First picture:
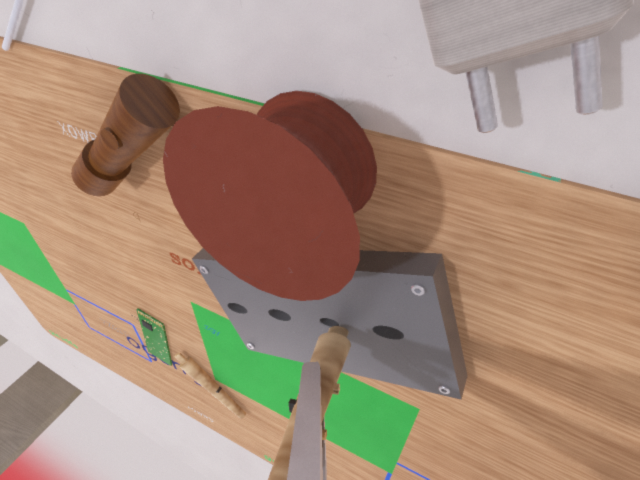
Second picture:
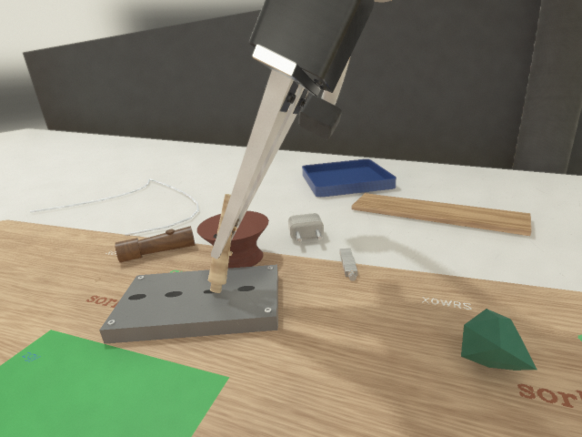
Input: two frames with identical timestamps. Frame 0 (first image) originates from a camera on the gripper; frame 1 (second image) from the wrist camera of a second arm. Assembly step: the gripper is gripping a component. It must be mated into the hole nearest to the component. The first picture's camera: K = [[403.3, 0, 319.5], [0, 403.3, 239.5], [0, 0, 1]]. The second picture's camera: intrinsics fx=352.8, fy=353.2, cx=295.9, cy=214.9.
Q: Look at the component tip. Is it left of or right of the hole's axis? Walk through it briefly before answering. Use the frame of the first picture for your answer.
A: Tip at [338, 330], hole at [329, 323]
Gap along the axis ≈ 1.0 mm
Pushed straight in, it lands at [340, 328]
Its miss has a component of 12.1 px right
Scale that way ≈ 2.48 px/mm
Offset = 12.1 / 2.48 = 4.9 mm
Answer: right

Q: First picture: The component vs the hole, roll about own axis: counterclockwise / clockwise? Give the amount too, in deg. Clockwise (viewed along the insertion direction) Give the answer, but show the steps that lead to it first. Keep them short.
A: Across its tip, its midline runs from [330, 328] to [348, 331]
Matched to the hole, that would run from [330, 330] to [347, 329]
So it's rolled about 12° clockwise
Answer: clockwise, 12°

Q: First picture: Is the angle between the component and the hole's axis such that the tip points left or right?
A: left

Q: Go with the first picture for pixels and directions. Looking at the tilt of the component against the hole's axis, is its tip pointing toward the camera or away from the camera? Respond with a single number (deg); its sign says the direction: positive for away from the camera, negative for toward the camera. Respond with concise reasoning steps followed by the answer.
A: If it were straight, the component would be seen about 58° from end-on
It's seen about 41° from end-on
Its back end leans 58 - 41 = 17° toward the camera, so its tip points away from the camera
Answer: 17

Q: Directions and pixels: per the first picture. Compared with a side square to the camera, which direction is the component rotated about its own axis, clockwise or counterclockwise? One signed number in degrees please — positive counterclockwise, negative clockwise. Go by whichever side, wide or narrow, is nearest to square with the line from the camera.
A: 18

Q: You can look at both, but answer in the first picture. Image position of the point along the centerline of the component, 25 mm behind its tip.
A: [322, 374]

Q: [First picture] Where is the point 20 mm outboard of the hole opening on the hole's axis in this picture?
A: [305, 362]

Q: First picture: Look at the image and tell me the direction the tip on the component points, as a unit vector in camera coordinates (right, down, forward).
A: [0.27, -0.43, 0.86]

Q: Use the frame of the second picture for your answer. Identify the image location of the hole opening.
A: [209, 291]

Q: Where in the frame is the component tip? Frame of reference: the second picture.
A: [215, 291]

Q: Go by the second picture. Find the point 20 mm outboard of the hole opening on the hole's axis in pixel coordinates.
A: [205, 267]

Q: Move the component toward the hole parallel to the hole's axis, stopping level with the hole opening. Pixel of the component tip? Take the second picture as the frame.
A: [215, 292]

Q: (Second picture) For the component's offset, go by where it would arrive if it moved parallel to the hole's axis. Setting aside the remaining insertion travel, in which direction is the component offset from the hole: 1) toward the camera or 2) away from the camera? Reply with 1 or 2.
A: 1

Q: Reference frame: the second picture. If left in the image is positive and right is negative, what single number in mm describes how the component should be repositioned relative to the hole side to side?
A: +3.8 mm
